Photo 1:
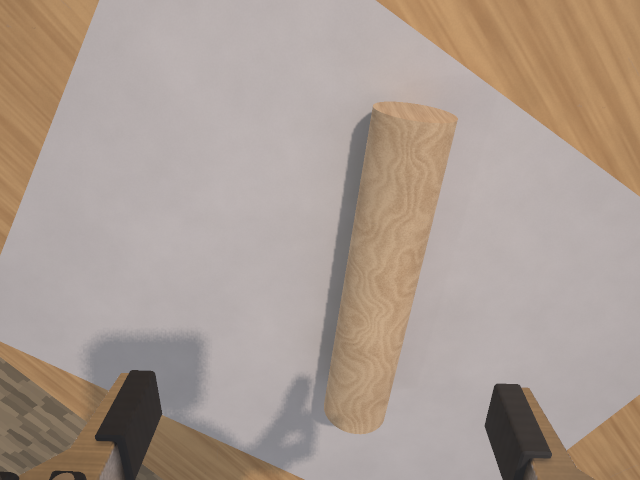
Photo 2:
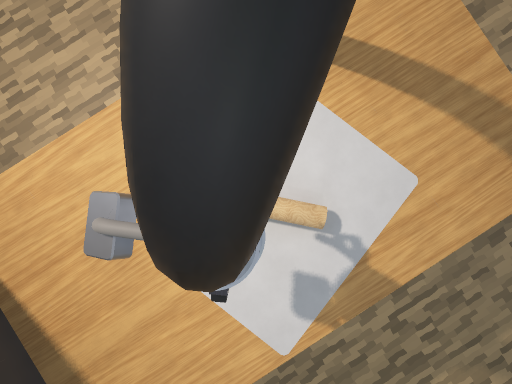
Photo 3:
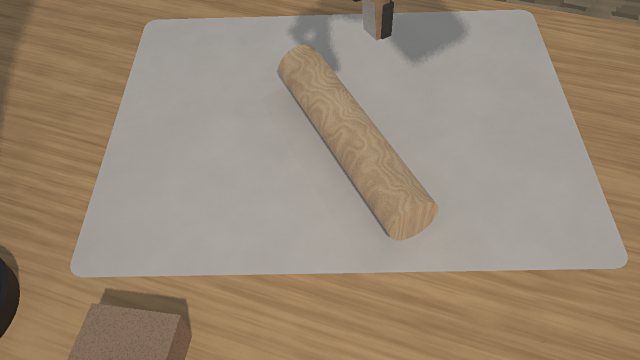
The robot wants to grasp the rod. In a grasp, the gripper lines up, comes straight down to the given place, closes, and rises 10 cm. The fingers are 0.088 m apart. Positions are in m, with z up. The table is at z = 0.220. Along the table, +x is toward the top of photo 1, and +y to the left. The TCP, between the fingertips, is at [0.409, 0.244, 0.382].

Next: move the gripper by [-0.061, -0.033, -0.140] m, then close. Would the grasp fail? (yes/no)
no

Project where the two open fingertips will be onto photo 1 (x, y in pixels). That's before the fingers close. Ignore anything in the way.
[310, 294] and [462, 299]

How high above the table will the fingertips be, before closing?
0.022 m

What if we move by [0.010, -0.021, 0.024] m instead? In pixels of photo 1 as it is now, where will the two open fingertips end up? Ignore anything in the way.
[212, 442] and [628, 458]

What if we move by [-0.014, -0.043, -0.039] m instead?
[321, 342] and [574, 351]
